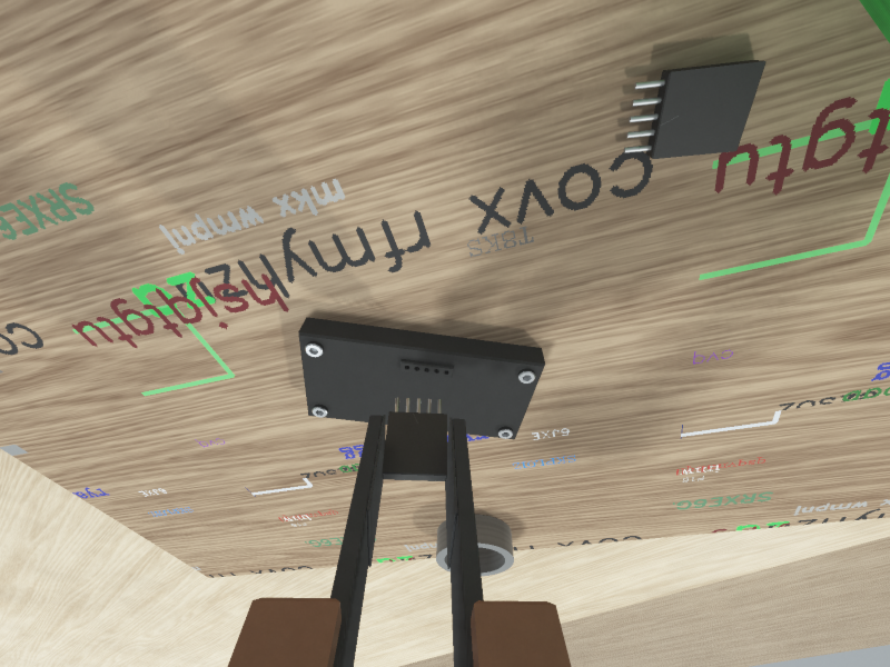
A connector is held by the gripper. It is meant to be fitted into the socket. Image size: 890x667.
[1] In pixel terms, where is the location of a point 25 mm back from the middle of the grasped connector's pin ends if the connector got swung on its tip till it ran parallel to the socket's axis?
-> (411, 465)

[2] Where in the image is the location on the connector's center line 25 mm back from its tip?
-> (414, 471)

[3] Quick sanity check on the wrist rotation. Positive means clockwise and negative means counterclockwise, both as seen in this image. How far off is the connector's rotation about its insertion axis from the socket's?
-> -3°

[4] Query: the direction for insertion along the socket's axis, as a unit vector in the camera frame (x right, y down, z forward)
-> [0.03, -0.62, 0.79]

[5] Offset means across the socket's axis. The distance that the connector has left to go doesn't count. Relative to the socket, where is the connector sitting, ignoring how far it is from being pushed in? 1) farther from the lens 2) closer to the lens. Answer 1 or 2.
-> 1

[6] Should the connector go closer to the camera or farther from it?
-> Closer

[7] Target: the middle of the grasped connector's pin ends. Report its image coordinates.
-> (418, 399)

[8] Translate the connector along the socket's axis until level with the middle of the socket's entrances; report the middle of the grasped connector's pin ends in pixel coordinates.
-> (421, 375)

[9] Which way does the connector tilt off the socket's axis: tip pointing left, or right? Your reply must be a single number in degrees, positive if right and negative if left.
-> -3

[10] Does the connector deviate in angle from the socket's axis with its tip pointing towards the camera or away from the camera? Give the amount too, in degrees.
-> towards, 8°

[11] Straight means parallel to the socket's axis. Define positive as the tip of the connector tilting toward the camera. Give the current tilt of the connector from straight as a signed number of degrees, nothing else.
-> 8

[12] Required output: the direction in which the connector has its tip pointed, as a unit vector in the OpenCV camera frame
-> [0.00, -0.72, 0.69]
